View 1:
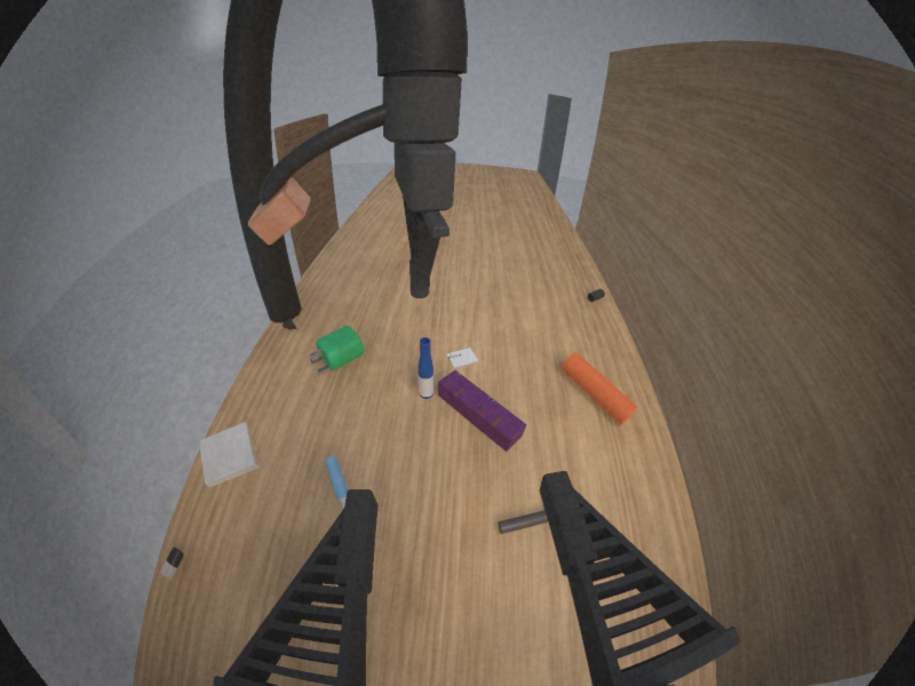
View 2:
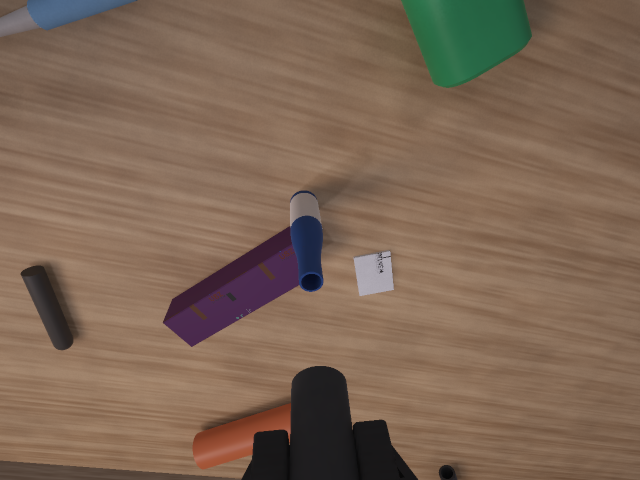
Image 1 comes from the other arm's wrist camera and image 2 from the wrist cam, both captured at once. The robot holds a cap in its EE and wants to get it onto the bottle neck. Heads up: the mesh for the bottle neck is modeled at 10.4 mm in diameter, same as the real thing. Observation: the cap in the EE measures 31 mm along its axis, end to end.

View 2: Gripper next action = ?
Move the cap 0.6 mm right and 4.0 mm to the far side. Then push it straight on.
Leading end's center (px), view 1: [419, 293]
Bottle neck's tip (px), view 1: [425, 340]
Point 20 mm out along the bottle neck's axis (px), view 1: [424, 324]
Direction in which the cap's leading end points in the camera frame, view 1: [-0.06, 0.70, 0.71]
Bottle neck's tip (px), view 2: [311, 282]
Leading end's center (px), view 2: [319, 384]
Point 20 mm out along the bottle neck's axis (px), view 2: [314, 313]
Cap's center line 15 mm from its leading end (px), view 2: [321, 432]
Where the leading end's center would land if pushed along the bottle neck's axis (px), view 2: [309, 274]
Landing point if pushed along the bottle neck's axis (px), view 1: [421, 341]
